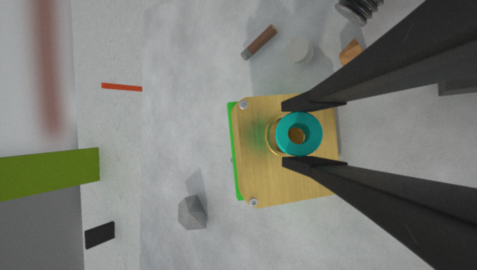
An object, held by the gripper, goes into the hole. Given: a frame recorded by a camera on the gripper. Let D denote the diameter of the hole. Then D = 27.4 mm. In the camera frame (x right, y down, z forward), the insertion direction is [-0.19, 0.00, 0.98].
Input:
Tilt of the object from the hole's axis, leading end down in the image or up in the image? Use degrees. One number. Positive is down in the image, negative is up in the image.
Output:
5
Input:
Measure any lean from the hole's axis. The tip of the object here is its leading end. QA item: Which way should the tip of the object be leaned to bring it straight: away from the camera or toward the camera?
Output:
The tip should be leaned 21° toward the camera.
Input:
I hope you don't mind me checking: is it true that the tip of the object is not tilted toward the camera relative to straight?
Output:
Yes
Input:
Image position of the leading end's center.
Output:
[295, 136]
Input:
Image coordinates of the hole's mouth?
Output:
[287, 135]
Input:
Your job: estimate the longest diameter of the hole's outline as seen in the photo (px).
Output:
37 px
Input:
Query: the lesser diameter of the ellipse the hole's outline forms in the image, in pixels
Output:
34 px
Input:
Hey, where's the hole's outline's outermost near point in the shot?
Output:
[269, 135]
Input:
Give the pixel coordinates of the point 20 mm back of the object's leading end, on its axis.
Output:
[298, 133]
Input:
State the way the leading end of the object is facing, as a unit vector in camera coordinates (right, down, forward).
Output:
[0.18, 0.08, 0.98]
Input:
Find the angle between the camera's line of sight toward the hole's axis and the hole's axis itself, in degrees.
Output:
25°
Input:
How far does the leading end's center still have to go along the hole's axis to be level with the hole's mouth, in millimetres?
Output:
13.2 mm
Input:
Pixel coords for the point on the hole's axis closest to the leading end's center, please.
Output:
[295, 135]
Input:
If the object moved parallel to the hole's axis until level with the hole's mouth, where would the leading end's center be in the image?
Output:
[286, 136]
